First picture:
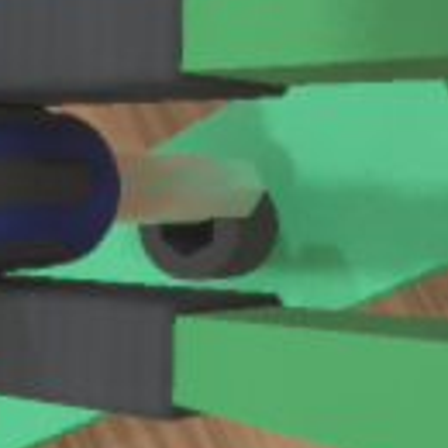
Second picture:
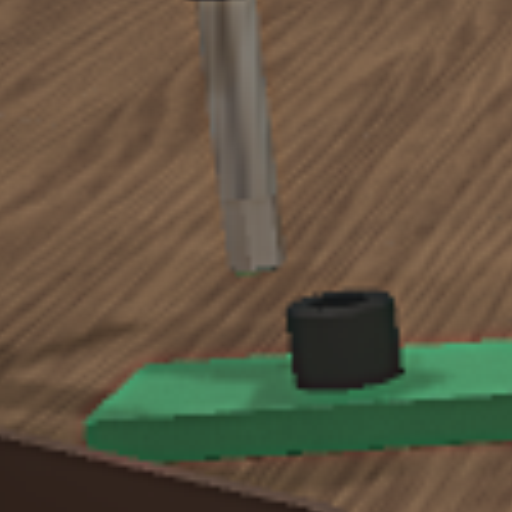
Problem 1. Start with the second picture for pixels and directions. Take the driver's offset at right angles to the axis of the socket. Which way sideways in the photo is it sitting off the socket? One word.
left

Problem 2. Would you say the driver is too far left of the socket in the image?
Yes

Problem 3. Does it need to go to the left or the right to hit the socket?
right

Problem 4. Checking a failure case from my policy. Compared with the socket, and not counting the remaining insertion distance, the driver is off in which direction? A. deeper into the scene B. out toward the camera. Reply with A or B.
A
